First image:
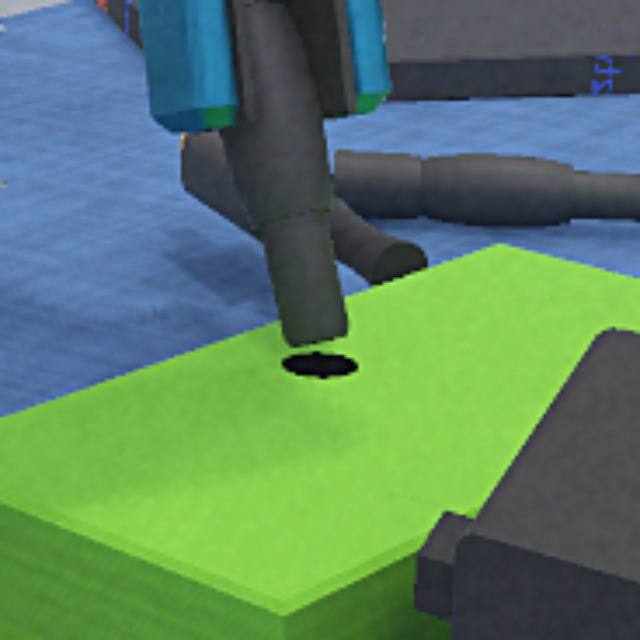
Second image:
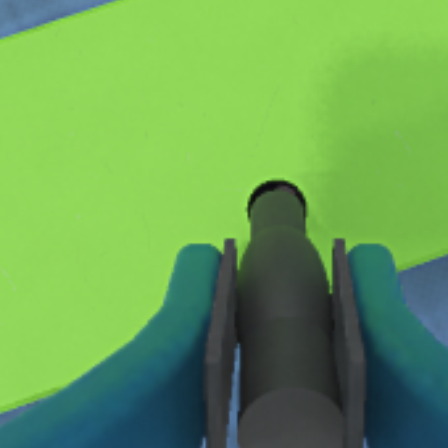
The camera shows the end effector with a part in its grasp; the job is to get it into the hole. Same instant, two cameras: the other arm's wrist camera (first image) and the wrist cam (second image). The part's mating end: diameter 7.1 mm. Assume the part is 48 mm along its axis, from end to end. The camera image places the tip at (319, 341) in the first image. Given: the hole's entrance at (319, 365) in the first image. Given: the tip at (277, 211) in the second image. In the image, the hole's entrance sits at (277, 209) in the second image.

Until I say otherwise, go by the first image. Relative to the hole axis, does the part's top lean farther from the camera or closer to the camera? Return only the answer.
farther
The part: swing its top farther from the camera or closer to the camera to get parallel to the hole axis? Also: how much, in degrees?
closer, 22.1 degrees
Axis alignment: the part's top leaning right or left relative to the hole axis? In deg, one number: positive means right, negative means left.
-14.7
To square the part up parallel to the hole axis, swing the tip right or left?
left
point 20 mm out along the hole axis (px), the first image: (326, 180)
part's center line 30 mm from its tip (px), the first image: (257, 63)
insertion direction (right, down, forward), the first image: [-0.03, 0.95, 0.30]
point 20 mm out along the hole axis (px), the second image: (278, 204)
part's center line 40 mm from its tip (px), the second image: (288, 383)
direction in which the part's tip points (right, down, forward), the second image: [-0.04, -0.27, 0.96]
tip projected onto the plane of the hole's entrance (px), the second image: (276, 212)
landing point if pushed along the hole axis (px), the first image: (318, 363)
